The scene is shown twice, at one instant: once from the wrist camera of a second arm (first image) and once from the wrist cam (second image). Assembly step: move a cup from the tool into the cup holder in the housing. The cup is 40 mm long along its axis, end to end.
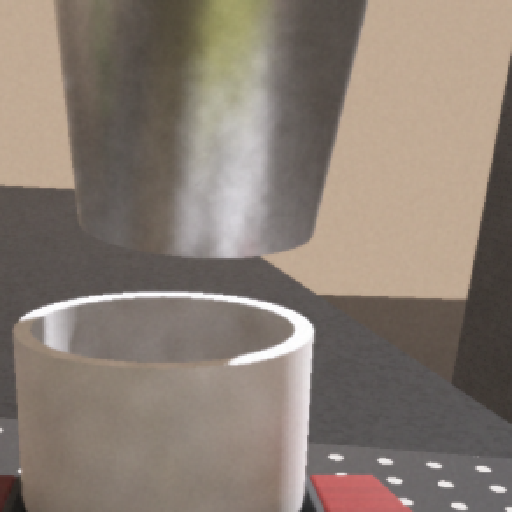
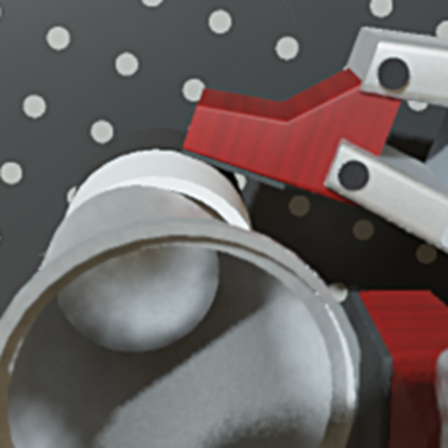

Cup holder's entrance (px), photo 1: [163, 325]
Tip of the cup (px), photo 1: [195, 223]
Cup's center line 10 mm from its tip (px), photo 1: [202, 114]
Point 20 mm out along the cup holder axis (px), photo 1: [163, 102]
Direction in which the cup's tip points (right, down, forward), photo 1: [-0.04, 0.89, 0.45]
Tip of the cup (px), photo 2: [136, 272]
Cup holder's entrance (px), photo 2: [156, 280]
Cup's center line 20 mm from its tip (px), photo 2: [152, 330]
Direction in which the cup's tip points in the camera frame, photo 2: [-0.14, -0.27, 0.95]
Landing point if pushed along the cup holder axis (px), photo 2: [138, 251]
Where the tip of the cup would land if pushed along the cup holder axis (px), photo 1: [194, 316]

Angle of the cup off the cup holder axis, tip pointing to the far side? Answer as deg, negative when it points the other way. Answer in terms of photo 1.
6

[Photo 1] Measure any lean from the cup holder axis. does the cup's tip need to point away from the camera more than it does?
no

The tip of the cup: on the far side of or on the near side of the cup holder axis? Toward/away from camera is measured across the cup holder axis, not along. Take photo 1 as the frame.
Far side

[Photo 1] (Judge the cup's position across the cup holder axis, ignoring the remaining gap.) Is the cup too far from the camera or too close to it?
Too far from the camera, by 4 mm.

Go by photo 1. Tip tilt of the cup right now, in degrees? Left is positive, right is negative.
+3°

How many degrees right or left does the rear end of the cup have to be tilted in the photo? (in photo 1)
3° left.
